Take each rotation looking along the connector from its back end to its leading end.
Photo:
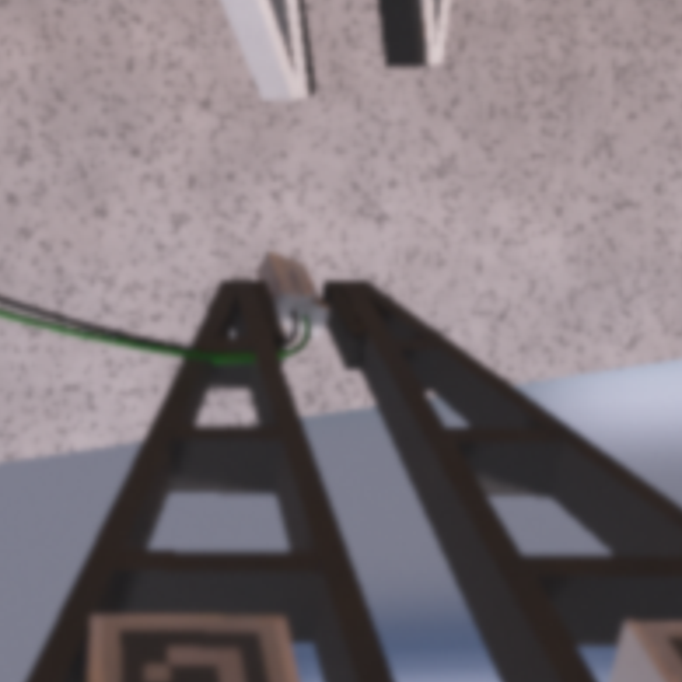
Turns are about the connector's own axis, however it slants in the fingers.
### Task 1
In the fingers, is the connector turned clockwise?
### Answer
yes
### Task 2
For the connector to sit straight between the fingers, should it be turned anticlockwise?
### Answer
yes
